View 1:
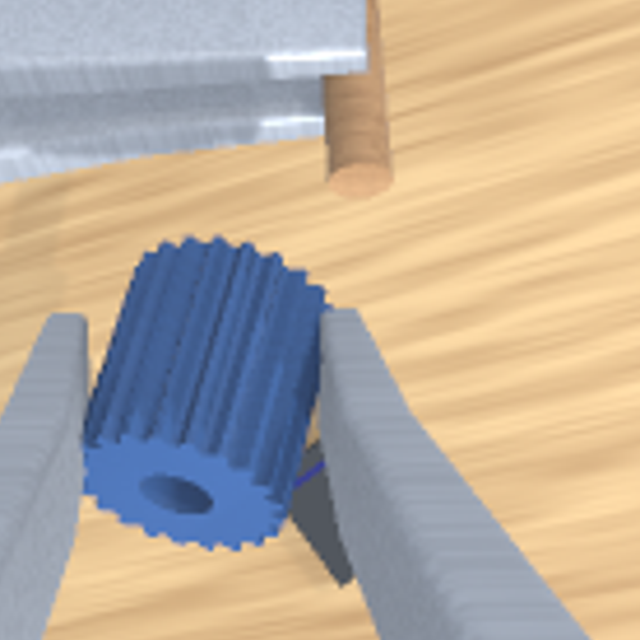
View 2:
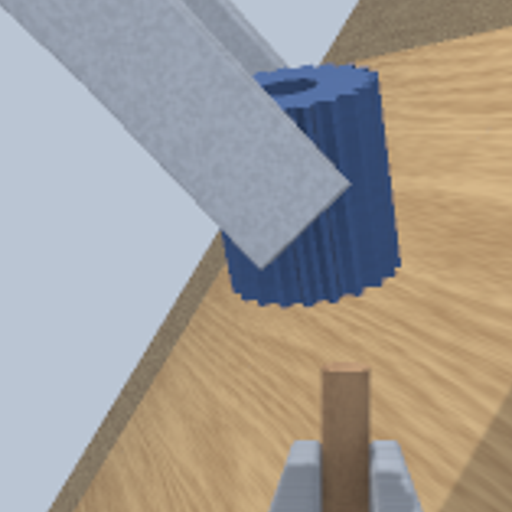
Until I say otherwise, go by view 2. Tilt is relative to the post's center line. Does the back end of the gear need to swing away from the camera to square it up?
Yes
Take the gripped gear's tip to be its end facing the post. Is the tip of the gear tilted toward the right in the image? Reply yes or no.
yes
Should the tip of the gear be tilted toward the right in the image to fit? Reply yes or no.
no
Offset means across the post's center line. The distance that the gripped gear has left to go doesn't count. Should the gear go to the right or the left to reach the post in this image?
The right
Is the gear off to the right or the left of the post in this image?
The left
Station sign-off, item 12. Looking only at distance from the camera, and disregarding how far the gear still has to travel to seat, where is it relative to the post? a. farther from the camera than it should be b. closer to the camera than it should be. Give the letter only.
b
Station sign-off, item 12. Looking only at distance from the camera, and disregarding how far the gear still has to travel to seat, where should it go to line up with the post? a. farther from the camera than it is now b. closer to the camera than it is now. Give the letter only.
a
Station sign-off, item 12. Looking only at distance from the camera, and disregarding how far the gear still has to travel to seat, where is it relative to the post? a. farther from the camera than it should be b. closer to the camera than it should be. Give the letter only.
b
